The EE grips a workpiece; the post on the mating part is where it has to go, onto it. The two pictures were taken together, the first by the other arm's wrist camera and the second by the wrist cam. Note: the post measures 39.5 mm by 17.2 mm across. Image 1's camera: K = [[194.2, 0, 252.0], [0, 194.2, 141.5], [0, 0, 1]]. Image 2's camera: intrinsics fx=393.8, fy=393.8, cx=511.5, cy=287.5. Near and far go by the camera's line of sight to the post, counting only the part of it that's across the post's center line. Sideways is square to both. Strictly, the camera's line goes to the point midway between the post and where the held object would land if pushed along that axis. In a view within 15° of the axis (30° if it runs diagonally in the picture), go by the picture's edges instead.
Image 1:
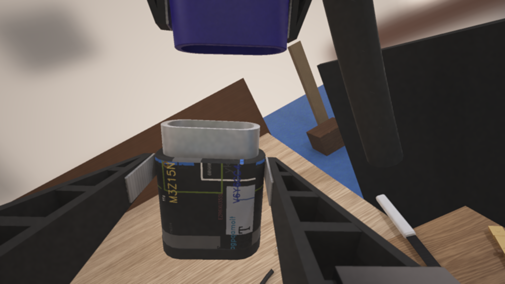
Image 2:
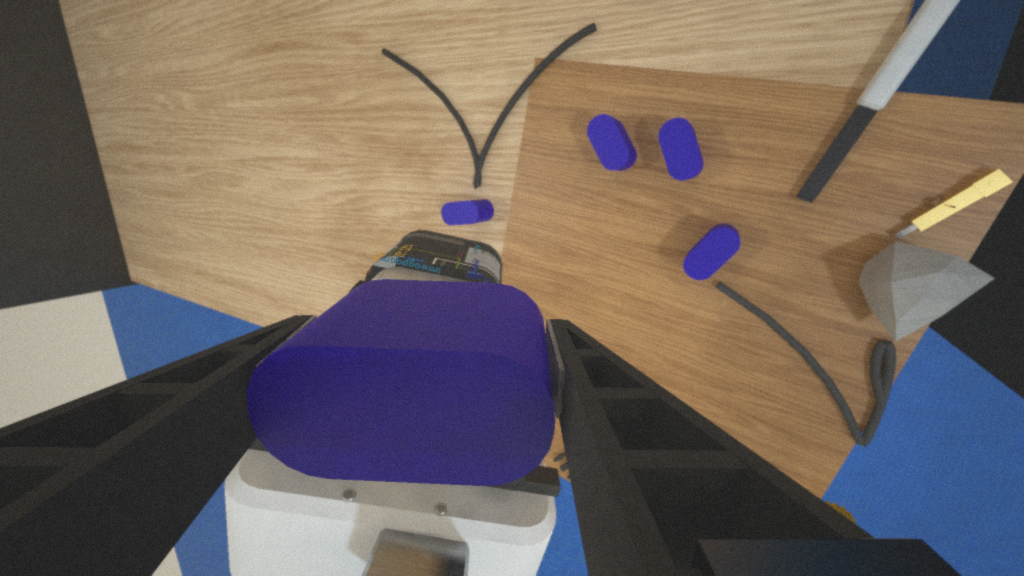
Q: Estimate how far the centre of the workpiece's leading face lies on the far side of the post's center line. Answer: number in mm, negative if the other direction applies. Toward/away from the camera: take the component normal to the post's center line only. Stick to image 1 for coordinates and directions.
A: 8.9

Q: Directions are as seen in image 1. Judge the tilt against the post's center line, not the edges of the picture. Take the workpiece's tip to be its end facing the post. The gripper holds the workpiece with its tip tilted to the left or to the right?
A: The tip is tilted to the right.

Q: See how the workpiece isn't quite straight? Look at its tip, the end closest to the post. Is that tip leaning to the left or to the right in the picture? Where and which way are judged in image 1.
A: Right

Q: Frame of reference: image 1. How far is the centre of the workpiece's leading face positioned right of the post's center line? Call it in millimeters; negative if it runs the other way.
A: 8.4

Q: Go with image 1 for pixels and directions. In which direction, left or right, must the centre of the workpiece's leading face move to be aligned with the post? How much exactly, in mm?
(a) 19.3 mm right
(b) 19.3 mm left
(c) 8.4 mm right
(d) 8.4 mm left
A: d

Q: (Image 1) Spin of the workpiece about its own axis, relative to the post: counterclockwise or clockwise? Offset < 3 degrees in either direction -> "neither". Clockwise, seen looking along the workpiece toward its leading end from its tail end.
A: Counterclockwise

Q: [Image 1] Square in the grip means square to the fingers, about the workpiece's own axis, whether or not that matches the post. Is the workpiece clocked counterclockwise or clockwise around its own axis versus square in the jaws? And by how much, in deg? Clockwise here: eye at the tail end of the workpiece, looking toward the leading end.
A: 0 degrees

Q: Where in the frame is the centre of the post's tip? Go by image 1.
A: (212, 124)

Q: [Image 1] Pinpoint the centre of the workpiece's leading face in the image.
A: (232, 50)

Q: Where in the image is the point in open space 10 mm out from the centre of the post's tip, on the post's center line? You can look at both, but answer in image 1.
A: (211, 99)

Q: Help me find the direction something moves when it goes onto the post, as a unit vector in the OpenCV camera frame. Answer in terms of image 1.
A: [-0.05, 0.96, 0.27]

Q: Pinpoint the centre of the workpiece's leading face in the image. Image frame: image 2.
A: (442, 330)

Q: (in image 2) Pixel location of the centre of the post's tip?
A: (426, 312)

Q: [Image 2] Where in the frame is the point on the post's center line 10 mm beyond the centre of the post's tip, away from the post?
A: (420, 326)

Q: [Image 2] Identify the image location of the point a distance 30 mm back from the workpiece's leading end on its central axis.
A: (403, 413)

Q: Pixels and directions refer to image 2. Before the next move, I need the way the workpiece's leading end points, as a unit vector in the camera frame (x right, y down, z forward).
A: [0.03, -0.32, 0.95]

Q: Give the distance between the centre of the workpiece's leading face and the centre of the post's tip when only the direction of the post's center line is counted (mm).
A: 29.8 mm

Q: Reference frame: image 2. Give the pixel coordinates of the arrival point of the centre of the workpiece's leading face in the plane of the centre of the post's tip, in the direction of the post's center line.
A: (456, 287)

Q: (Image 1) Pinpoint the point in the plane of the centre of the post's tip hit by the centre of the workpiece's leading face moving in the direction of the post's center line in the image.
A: (231, 120)

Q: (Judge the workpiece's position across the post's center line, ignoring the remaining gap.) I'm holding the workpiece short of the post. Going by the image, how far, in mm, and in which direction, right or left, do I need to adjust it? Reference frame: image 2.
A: 5.4 mm, left

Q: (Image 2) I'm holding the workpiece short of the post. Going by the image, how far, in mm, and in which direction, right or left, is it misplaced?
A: 5.4 mm, right
